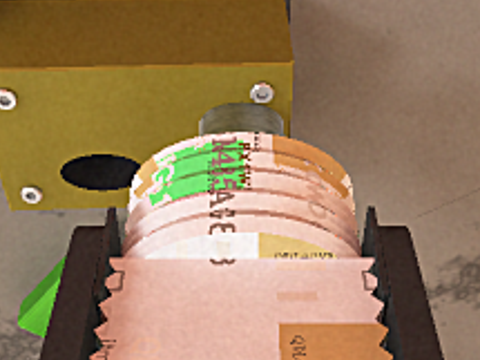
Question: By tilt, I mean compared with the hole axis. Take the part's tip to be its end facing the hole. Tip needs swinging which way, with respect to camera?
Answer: Toward the camera.
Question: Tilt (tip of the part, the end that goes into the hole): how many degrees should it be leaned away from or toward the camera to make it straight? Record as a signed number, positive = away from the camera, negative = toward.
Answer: -4°
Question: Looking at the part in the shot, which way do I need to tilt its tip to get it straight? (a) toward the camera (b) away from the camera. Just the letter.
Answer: a
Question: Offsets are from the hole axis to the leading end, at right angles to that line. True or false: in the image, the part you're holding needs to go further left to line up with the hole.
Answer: True
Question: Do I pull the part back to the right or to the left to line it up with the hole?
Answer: left
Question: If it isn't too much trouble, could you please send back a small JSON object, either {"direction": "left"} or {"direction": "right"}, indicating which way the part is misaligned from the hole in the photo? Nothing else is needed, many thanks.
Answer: {"direction": "right"}
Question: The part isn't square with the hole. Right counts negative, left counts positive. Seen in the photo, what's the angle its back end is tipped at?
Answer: 3°
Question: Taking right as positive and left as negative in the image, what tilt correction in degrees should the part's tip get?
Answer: -3°
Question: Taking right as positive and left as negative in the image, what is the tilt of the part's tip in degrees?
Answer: 3°
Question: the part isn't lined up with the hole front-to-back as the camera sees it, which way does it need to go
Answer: back, away from the camera
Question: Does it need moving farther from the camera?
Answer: Yes.
